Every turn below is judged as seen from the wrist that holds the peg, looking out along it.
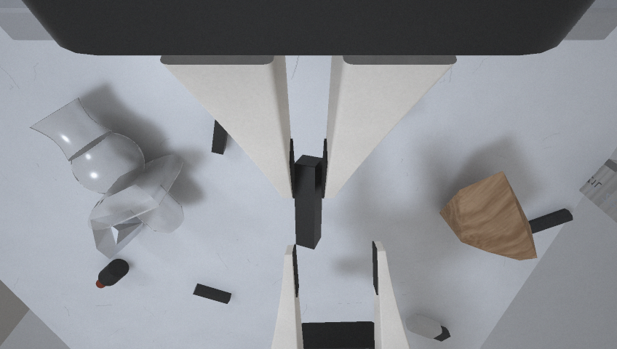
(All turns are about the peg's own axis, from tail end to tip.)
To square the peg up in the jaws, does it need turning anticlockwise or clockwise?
anticlockwise
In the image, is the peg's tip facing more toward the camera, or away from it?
away
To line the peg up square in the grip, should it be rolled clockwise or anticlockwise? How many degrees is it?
anticlockwise, 22 degrees
